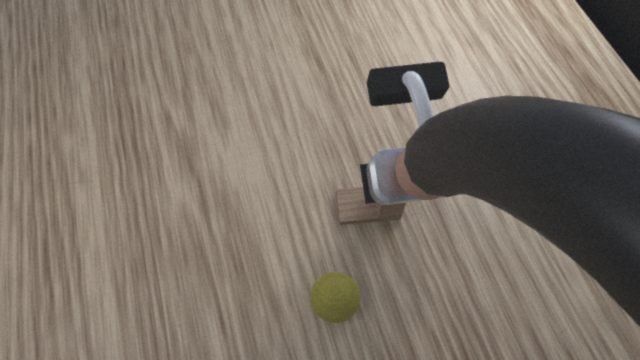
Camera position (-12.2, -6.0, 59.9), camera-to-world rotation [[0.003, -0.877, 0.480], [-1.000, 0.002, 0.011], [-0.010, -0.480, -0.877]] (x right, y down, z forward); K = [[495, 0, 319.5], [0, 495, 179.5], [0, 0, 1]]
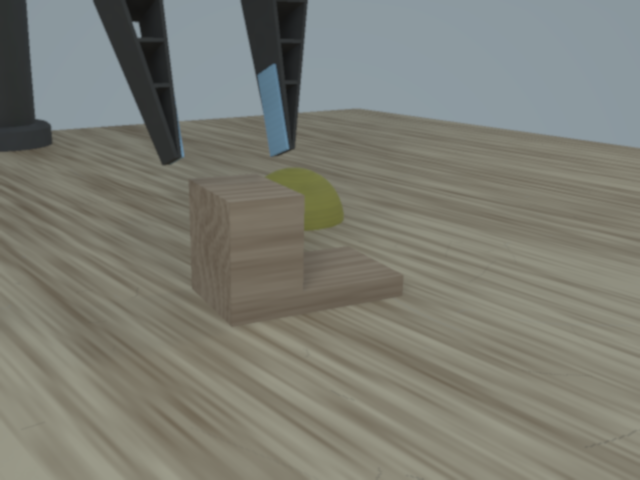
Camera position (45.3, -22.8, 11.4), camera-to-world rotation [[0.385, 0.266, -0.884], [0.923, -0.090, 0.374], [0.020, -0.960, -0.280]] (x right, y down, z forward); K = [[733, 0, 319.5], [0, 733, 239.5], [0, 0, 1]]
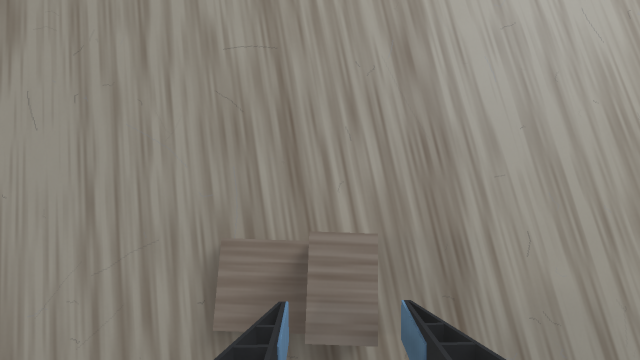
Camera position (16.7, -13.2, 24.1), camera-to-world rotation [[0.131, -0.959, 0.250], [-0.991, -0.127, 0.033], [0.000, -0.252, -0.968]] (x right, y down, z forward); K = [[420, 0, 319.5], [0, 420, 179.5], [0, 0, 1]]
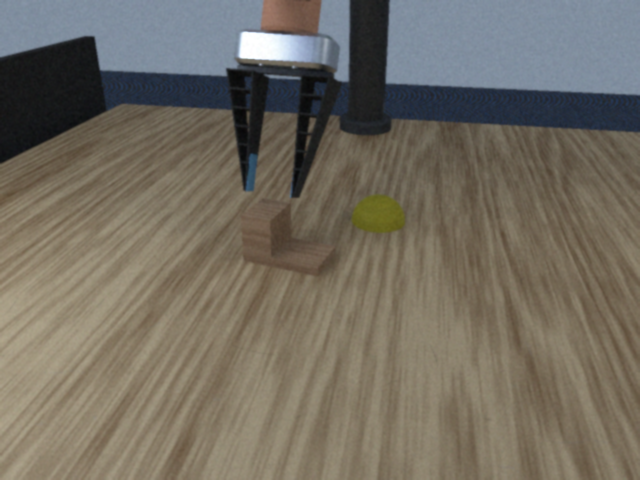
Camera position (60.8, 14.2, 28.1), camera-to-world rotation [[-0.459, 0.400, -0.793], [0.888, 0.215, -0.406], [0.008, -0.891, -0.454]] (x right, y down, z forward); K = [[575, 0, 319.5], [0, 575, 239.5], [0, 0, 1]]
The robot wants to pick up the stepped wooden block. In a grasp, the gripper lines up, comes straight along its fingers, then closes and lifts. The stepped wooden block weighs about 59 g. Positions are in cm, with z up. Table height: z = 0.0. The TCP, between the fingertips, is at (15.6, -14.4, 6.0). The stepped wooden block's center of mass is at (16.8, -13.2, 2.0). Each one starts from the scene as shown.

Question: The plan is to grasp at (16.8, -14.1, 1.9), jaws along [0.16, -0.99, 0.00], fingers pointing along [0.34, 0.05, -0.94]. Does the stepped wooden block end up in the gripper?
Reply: Yes.

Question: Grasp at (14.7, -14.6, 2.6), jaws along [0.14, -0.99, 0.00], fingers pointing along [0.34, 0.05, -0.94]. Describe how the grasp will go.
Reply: It's held firmly, and lifts cleanly.

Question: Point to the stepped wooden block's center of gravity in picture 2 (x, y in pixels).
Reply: (265, 253)

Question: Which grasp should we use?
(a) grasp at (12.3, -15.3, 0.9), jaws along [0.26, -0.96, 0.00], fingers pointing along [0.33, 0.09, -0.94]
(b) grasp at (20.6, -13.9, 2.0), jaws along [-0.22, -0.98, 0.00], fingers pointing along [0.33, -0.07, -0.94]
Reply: (b)

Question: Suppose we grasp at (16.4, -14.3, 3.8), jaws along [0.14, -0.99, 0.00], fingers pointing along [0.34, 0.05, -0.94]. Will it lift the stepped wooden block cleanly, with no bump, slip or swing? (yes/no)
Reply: yes

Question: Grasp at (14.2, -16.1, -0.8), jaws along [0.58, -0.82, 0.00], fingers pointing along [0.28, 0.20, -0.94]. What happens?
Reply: A finger hits the table on the way in.

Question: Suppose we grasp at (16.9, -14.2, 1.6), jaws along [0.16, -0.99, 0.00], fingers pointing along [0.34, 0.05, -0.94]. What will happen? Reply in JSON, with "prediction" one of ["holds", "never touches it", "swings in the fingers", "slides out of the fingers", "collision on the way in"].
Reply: {"prediction": "holds"}

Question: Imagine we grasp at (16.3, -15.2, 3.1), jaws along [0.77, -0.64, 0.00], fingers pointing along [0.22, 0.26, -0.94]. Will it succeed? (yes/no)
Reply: no

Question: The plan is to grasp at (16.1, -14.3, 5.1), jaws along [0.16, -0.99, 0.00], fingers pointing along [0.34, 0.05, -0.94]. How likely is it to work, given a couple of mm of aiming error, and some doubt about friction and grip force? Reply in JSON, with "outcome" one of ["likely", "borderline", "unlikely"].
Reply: {"outcome": "likely"}

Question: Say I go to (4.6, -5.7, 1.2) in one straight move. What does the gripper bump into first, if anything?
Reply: The dome
